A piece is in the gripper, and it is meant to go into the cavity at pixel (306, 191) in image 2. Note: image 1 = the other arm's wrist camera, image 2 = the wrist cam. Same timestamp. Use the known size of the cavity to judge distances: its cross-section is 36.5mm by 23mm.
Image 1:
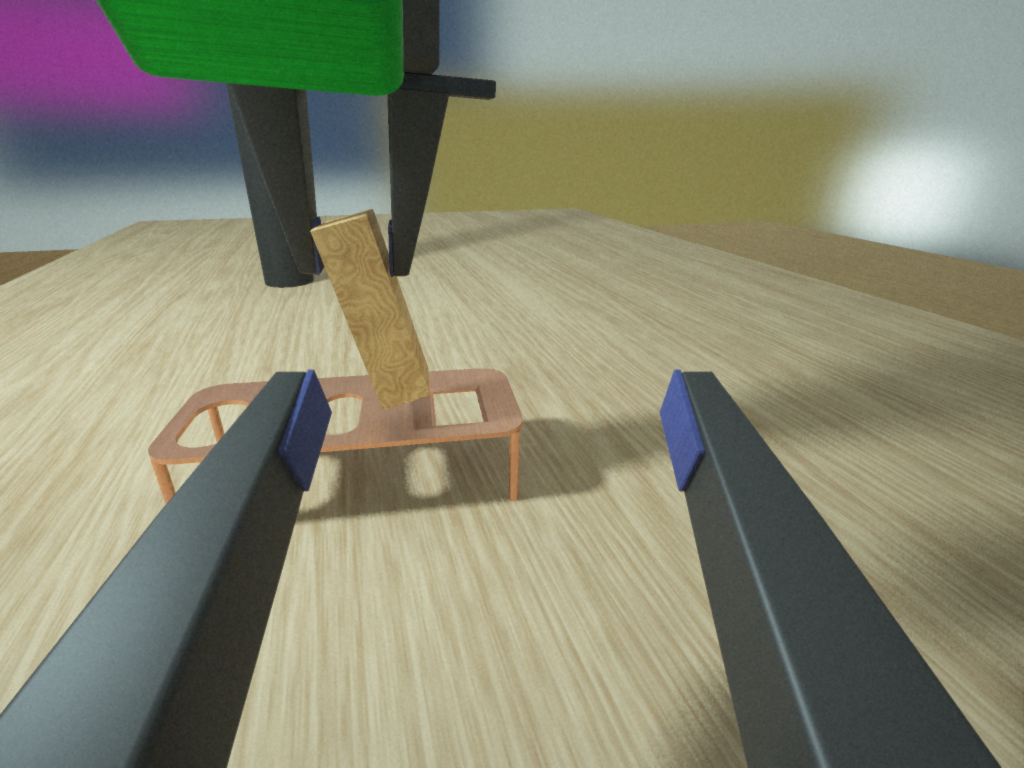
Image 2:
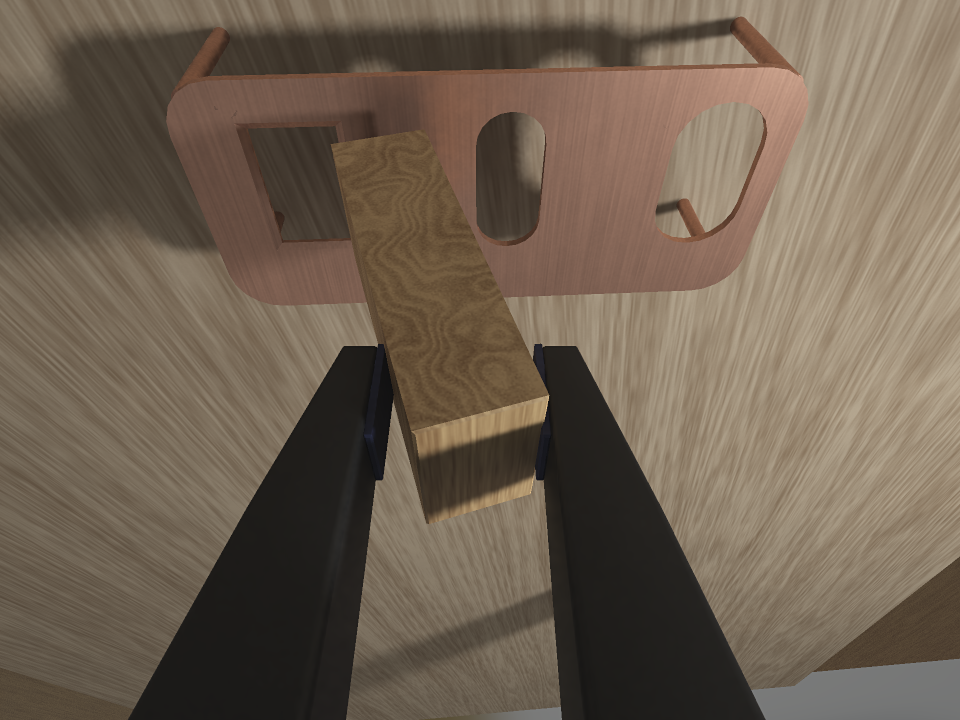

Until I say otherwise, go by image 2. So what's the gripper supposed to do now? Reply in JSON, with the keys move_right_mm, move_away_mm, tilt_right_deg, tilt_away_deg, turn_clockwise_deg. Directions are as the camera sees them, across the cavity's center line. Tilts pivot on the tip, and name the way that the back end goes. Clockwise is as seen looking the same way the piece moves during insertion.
{"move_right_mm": -21.0, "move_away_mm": 13.3, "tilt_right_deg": -15, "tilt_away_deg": 1, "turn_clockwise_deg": 0}

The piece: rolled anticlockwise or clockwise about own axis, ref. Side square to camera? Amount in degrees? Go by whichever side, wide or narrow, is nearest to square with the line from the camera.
Clockwise, 9°
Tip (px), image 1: (407, 387)
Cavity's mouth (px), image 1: (457, 404)
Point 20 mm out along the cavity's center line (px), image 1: (455, 368)
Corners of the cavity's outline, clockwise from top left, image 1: (433, 390), (475, 387), (484, 419), (436, 423)
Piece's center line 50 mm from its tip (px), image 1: (370, 289)
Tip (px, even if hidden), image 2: (386, 198)
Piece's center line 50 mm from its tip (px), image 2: (436, 341)
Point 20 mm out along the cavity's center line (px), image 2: (295, 235)
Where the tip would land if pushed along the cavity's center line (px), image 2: (389, 169)
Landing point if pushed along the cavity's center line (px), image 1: (409, 413)
